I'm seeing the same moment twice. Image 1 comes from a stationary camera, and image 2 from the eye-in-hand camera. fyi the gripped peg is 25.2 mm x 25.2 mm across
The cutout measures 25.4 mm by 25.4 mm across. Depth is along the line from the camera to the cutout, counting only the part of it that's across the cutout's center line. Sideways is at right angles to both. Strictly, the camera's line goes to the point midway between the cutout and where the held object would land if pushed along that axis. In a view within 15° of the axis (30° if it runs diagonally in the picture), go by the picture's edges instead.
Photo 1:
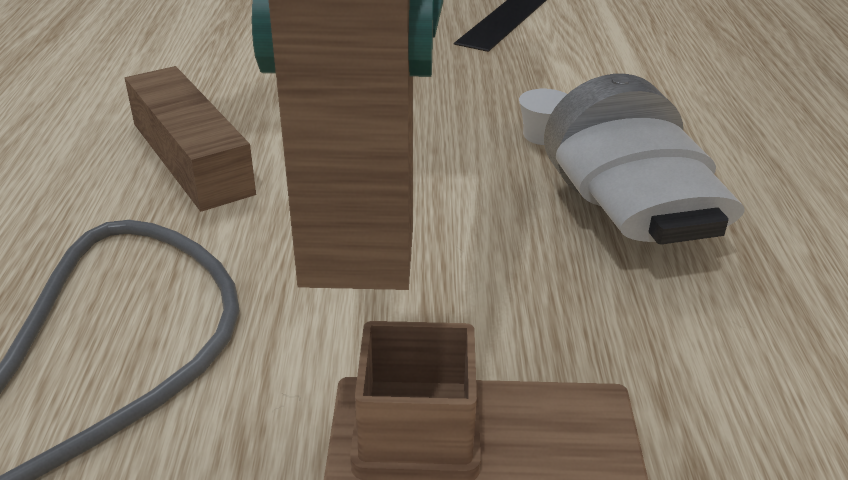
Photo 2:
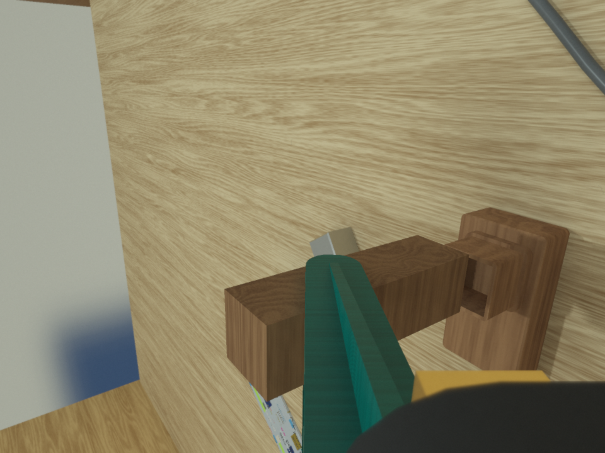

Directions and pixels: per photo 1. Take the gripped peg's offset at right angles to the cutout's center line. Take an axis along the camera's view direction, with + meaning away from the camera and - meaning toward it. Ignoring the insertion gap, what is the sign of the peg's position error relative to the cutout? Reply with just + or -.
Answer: +

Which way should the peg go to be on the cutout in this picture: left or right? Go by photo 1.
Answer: right
